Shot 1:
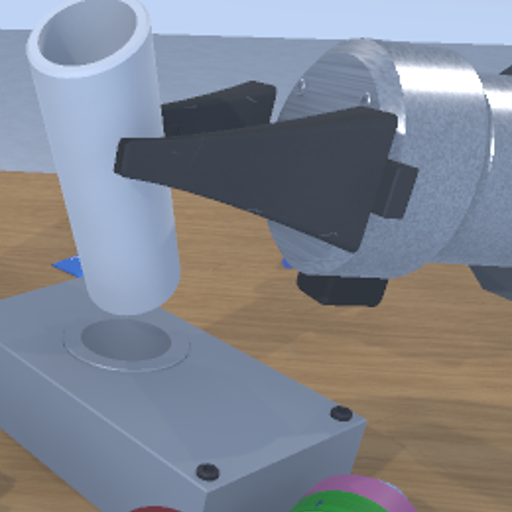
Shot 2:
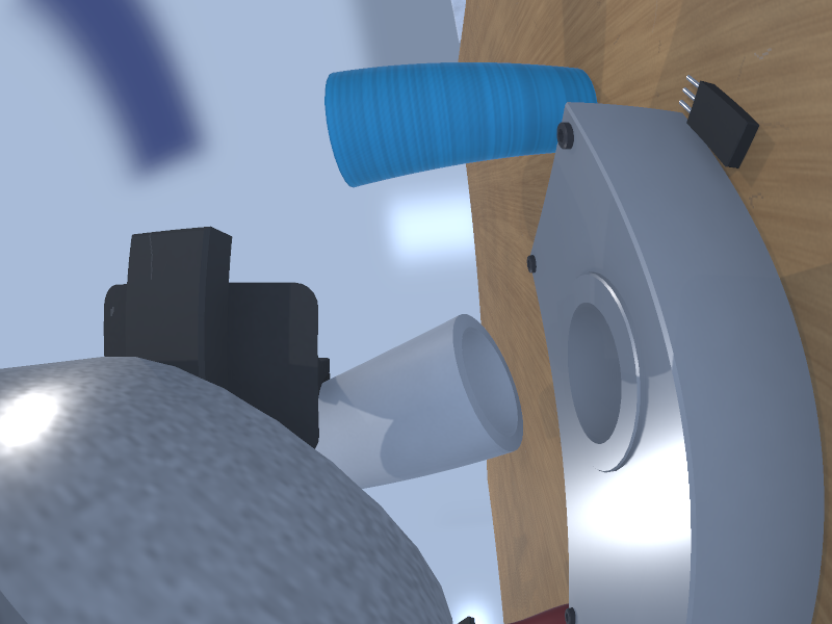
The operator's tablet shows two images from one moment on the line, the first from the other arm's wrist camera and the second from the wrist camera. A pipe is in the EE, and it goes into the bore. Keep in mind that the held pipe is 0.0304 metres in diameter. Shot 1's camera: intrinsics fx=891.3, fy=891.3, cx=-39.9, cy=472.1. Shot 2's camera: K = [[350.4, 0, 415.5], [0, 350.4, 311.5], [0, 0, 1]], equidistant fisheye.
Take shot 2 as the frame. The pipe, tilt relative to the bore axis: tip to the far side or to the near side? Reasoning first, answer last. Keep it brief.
If it were straight, the pipe would be seen about 84° from end-on
It's seen about 109° from end-on
Its rear end leans 109 - 84 = 25° to the far side, so its tip points to the near side
=> Near side
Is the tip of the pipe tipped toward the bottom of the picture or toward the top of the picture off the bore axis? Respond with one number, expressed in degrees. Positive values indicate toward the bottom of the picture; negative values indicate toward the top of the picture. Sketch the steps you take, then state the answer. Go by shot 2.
Tip at (492, 380)
50 mm back along its center line: (329, 439)
If it were straight, that would be at (270, 394)
The difference has a component of 51.2 px toward the bottom of the picture
At about 3.88 px/mm, that's 51.2 / 3.88 = 13.2 mm
Its rear end leans asin(13.2 / 50) = 15° that way, so its tip points toward the top of the picture
=> -15
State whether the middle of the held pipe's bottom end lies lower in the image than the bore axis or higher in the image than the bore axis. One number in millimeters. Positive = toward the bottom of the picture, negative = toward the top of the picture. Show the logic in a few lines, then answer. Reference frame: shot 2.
Tip at (492, 380), bore at (590, 373)
Gap along the axis ≈ 21.6 mm
Pushed straight in, it lands at (590, 368)
Its miss has a component of 5.3 px toward the top of the picture
Scale that way ≈ 4.64 px/mm
Offset = 5.3 / 4.64 = 1.1 mm
=> -1.1
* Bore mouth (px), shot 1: (125, 339)
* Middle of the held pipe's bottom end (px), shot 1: (133, 278)
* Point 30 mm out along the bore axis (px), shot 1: (135, 255)
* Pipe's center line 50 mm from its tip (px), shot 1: (111, 162)
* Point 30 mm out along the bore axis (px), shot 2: (452, 390)
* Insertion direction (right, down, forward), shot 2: [0.99, -0.10, -0.10]
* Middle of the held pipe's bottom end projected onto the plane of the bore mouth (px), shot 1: (125, 337)
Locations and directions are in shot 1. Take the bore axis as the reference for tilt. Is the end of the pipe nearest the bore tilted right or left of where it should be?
right
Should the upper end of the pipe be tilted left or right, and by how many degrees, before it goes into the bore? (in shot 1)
Right, 11 degrees
